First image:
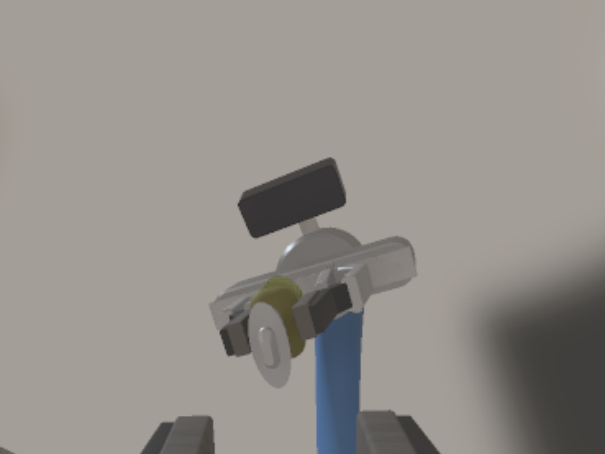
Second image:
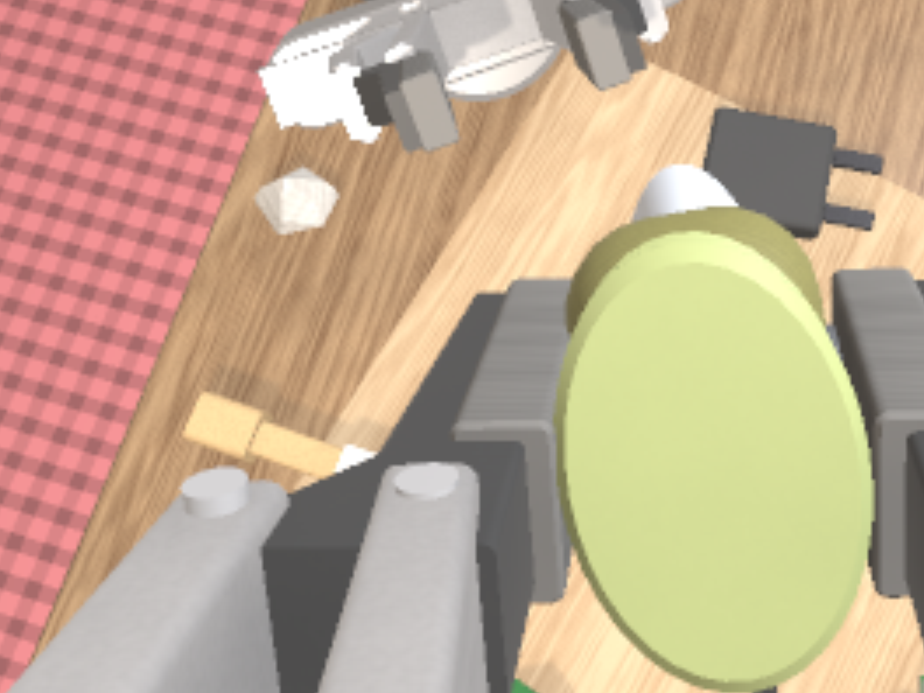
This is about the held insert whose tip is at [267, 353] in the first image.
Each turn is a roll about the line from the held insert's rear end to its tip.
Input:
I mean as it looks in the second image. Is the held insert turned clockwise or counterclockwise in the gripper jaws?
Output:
Counterclockwise
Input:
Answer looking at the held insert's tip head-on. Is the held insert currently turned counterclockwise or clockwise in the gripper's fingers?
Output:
Clockwise
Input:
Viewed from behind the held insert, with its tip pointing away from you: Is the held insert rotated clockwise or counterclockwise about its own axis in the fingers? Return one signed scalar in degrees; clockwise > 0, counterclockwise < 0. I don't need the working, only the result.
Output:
-8
